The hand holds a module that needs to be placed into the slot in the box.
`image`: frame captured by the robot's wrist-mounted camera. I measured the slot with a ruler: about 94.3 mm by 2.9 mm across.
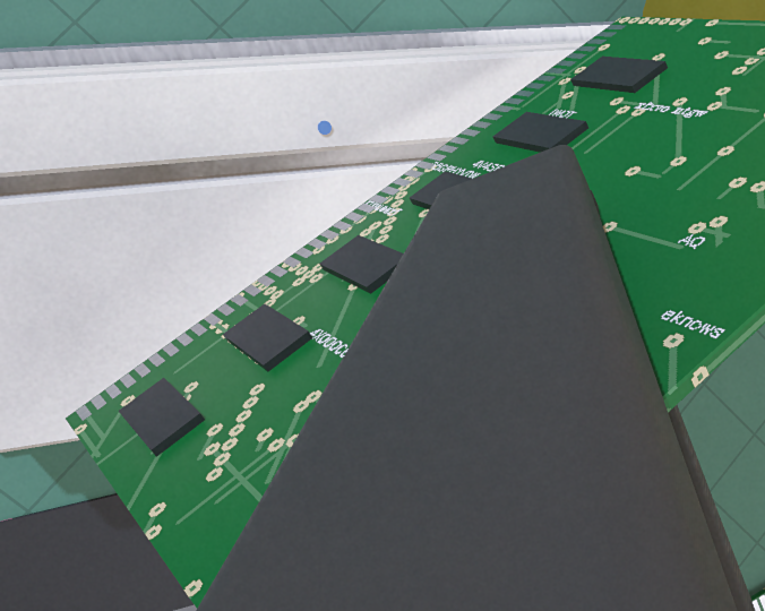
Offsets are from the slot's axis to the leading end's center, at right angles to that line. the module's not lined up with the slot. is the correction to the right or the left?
to the left
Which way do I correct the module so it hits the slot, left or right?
left
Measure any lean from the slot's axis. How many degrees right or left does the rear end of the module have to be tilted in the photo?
13° left.
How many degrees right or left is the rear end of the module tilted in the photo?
13° right.
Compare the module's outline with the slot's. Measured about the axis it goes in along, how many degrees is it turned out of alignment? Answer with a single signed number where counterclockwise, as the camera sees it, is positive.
+27 degrees
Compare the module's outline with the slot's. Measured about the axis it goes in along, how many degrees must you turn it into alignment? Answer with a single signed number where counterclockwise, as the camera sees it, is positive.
-27 degrees
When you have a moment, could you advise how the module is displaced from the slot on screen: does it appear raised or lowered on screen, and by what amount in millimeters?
Lowered, 2.8 mm
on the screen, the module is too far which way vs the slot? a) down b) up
a
